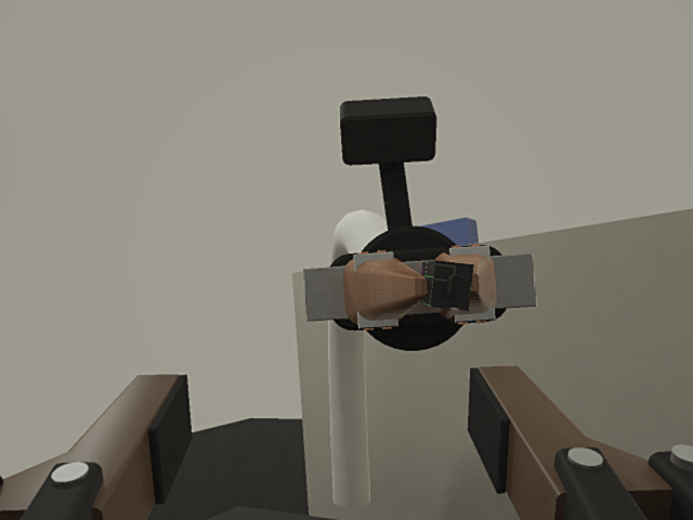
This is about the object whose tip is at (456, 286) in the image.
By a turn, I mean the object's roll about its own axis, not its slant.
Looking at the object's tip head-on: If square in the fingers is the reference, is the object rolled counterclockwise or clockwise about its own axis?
Clockwise
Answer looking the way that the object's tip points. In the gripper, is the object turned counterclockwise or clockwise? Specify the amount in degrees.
Counterclockwise, 11°
